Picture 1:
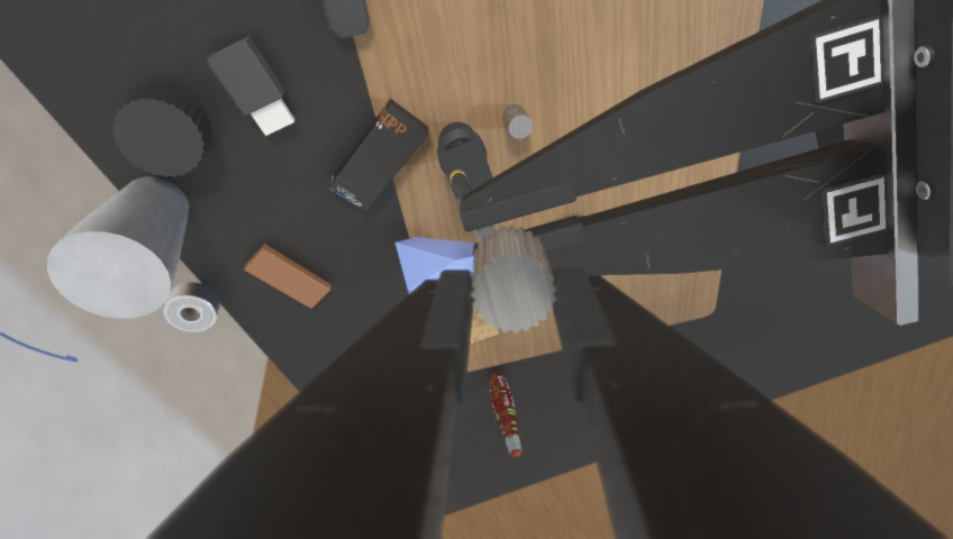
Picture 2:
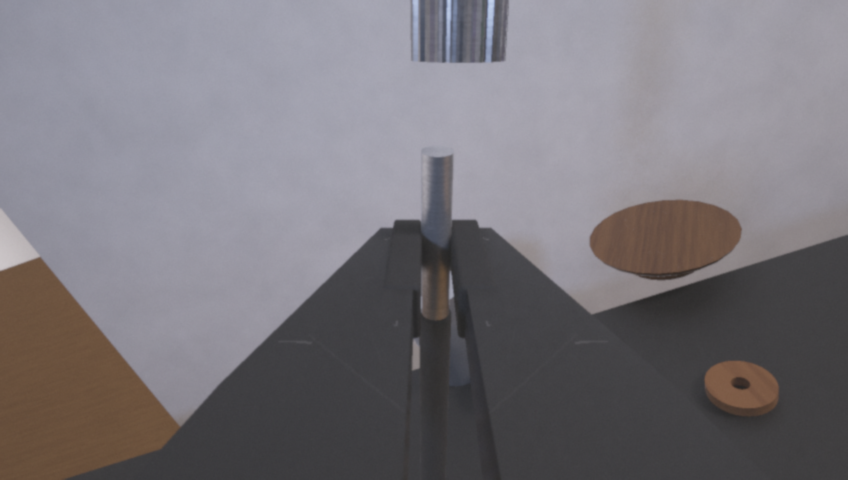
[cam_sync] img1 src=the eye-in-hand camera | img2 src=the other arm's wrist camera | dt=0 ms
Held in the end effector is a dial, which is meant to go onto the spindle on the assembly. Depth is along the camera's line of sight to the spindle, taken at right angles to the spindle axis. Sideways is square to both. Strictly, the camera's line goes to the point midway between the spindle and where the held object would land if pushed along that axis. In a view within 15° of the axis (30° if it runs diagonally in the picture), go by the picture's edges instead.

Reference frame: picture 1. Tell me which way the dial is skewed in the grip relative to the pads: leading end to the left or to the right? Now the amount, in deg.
left, 1 degree

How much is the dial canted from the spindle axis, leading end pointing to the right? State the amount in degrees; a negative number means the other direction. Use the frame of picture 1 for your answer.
+7

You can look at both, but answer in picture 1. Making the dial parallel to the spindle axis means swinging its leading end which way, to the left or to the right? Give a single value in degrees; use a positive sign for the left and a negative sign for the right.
+7

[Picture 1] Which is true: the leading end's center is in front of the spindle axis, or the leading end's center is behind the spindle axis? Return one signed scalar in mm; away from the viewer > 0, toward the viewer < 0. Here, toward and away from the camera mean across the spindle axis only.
-3

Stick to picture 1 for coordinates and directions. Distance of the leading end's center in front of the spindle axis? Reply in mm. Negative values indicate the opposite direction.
+3
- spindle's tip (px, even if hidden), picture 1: (499, 254)
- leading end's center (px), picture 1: (509, 260)
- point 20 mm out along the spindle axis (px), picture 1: (512, 278)
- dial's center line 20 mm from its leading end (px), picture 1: (513, 293)
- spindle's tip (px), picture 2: (437, 150)
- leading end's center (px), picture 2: (457, 60)
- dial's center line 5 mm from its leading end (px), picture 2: (458, 29)
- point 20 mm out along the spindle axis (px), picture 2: (438, 42)
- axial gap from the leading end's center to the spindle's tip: 17 mm
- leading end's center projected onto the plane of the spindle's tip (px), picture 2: (454, 152)
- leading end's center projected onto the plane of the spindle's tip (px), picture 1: (498, 241)

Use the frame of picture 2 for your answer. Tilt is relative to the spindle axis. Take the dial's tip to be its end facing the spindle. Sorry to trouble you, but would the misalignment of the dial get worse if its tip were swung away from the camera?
No
